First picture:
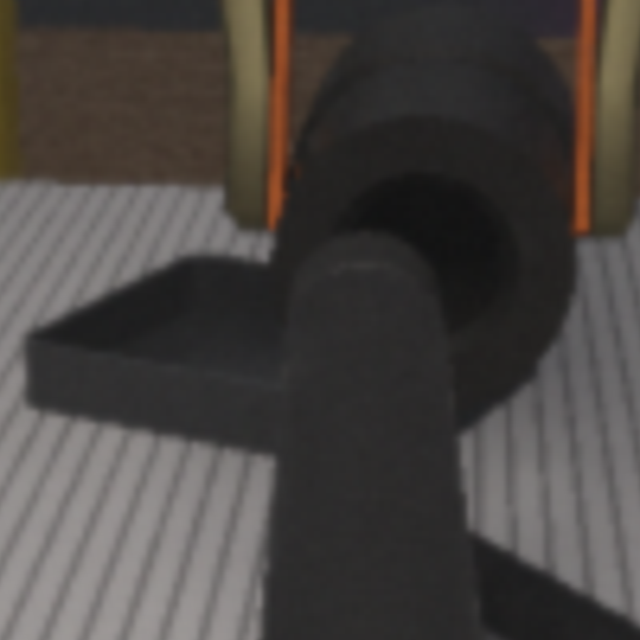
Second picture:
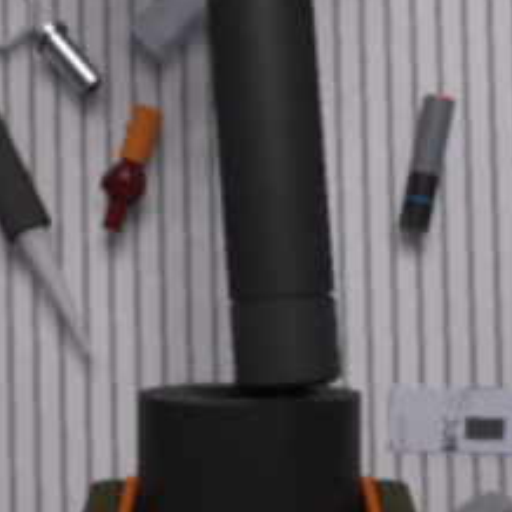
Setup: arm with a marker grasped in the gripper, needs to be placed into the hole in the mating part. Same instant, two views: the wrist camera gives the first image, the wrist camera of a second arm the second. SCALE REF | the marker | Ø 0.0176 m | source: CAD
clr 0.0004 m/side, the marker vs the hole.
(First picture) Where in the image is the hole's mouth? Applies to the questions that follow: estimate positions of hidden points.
(422,267)

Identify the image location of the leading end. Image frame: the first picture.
(365,302)

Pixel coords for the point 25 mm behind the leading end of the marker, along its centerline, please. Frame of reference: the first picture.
(366,374)

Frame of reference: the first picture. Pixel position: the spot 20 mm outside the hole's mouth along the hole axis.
(414,319)

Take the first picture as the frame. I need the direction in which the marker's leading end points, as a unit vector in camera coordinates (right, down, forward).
[0.01, -0.36, 0.93]

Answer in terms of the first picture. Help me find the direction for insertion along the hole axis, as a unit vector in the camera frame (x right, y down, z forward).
[0.09, -0.35, 0.93]

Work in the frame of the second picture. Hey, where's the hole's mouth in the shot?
(248,391)

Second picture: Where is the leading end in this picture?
(288,384)

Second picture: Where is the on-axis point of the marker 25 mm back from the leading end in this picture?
(277,232)

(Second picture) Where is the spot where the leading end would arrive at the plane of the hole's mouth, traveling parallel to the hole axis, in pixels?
(288,389)

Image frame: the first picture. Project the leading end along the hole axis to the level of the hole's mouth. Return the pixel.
(365,301)

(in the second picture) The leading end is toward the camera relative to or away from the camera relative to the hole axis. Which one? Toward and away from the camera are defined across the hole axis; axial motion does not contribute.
away

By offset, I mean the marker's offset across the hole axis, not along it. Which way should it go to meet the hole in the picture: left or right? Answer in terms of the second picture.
Left

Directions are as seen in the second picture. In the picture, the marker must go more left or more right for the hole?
More left

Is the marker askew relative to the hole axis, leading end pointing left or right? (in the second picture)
right

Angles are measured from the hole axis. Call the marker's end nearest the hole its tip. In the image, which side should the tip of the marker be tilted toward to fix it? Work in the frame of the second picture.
Left

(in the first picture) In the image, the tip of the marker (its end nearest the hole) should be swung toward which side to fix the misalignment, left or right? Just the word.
right
